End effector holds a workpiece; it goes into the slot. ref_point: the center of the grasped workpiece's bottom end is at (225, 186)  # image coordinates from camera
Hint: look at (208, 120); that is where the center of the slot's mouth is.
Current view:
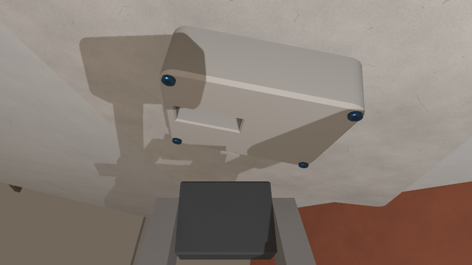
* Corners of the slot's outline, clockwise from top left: (174, 107), (242, 119), (238, 132), (176, 120)
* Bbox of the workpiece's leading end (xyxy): [182, 181, 268, 191]
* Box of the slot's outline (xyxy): [174, 107, 242, 132]
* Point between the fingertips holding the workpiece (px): (225, 209)
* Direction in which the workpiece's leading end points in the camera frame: [0.00, -0.85, 0.53]
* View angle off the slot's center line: 62 degrees
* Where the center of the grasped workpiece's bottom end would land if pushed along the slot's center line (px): (241, 90)
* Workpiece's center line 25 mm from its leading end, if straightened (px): (213, 255)
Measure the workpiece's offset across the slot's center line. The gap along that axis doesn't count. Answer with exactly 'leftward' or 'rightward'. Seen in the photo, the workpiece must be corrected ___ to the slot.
leftward
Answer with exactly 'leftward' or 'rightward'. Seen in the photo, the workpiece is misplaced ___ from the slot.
rightward
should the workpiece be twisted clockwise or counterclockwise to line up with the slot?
clockwise
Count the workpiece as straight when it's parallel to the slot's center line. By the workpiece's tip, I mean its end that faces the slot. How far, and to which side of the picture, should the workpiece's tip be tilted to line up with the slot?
9° to the right
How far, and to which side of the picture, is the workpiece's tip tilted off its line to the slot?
9° to the left
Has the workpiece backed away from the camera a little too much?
No
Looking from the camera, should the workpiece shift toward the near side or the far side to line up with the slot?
Far side
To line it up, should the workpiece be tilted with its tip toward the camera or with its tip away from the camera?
Tilt it 8° with its tip toward the camera.
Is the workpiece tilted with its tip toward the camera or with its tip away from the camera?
It's tilted 8° with its tip away from the camera.
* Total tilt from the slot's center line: 12 degrees
